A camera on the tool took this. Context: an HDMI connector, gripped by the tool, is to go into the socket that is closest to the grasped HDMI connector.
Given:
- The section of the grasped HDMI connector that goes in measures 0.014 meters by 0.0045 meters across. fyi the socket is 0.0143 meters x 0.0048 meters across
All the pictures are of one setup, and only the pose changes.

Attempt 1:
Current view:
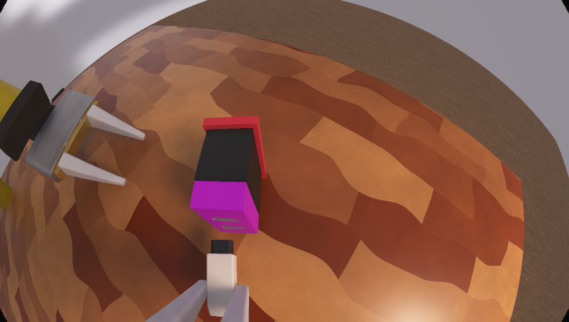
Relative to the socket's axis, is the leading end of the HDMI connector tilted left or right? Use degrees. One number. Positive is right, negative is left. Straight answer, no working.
-4

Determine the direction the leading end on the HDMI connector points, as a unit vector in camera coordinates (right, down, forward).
[-0.07, -0.84, 0.53]

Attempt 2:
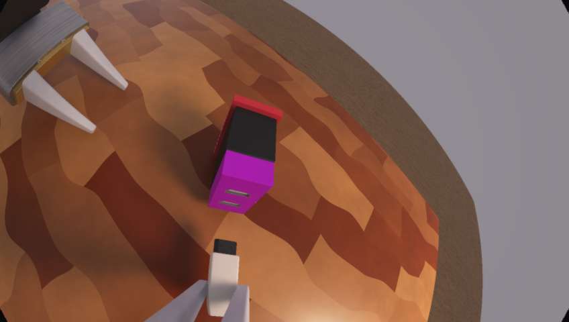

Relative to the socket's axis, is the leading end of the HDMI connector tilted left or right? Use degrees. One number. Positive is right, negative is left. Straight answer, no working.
0

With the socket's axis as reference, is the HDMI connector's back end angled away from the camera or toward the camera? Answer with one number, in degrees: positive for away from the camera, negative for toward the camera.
0

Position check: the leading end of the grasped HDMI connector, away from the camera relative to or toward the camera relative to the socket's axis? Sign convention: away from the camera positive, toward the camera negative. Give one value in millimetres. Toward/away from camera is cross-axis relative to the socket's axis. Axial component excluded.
0.1

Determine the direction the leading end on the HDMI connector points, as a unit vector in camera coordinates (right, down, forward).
[0.01, -0.83, 0.56]

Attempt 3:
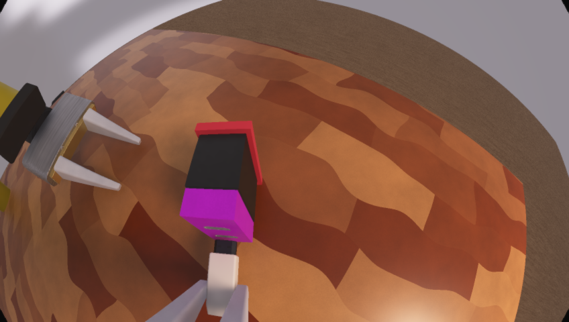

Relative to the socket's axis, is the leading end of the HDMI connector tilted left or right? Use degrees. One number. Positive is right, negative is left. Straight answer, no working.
0

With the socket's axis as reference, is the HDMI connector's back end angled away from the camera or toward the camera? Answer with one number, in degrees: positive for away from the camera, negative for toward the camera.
0

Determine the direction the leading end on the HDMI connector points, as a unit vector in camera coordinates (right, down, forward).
[0.00, -0.83, 0.56]
